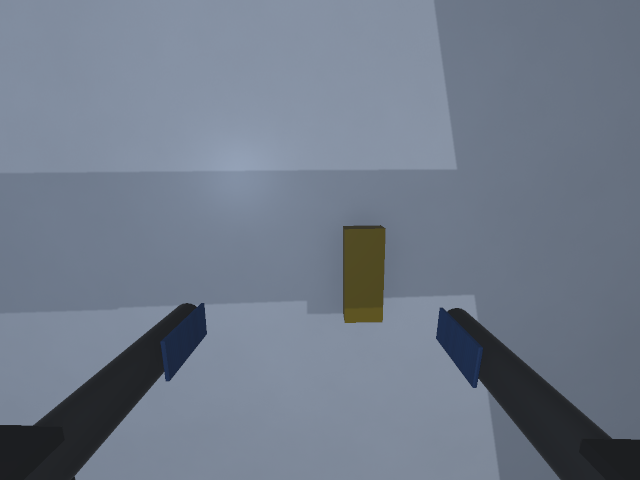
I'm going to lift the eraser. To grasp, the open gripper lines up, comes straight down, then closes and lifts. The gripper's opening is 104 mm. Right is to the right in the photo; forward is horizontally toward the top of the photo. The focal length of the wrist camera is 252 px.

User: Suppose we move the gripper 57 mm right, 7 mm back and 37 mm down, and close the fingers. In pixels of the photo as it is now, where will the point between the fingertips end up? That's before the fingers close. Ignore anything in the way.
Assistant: [418, 299]

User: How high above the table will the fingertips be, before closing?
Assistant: 7 mm

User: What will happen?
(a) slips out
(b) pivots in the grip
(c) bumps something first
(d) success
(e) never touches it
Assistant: d

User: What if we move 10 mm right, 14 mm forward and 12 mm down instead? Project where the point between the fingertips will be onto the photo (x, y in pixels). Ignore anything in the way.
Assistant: [341, 280]

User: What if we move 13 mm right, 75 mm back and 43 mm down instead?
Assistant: [341, 388]

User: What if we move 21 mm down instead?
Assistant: [321, 300]
